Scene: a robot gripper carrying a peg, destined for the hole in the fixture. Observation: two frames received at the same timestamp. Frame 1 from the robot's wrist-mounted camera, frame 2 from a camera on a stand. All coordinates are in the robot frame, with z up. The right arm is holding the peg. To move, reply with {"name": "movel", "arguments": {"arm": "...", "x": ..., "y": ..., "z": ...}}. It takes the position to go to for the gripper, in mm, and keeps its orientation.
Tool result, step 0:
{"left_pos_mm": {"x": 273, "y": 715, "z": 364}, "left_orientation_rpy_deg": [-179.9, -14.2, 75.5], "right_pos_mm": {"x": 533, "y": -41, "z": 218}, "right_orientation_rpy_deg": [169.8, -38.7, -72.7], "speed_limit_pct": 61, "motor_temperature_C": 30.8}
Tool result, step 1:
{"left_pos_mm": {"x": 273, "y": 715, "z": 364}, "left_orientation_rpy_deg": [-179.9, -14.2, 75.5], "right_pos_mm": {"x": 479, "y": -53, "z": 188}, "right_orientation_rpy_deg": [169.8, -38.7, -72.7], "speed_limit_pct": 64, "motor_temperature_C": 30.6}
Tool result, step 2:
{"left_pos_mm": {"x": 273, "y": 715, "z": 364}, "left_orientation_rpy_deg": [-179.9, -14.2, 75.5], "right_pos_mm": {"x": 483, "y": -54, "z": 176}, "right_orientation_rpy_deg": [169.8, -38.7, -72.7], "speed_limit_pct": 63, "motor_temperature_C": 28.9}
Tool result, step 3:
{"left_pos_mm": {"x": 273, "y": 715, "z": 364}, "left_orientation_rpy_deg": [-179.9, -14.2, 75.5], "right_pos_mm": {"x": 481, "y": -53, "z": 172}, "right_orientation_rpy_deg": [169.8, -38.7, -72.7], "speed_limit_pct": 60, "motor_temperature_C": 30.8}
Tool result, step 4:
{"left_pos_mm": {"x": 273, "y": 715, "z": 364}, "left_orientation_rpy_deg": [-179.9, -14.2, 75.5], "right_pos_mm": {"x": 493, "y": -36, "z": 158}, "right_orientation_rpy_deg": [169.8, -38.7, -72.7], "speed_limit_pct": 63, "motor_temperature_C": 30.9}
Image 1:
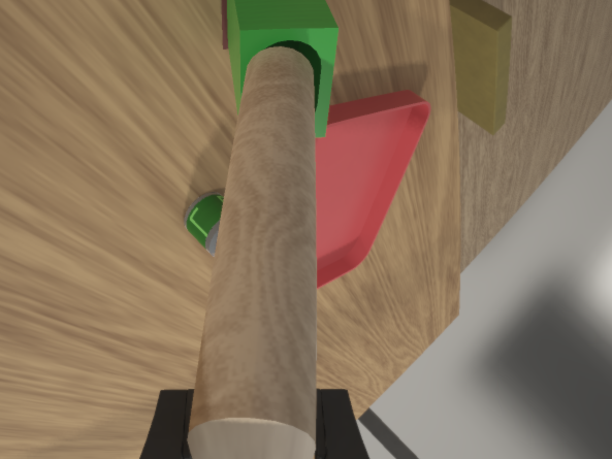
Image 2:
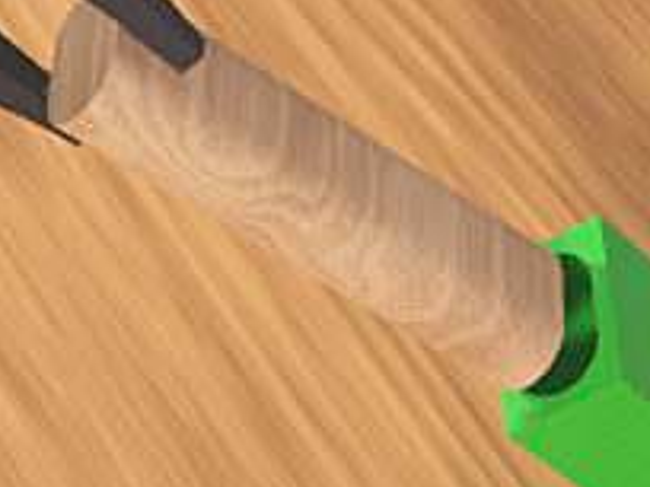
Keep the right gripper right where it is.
{"name": "movel", "arguments": {"arm": "right", "x": 493, "y": -36, "z": 158}}
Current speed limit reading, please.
63%
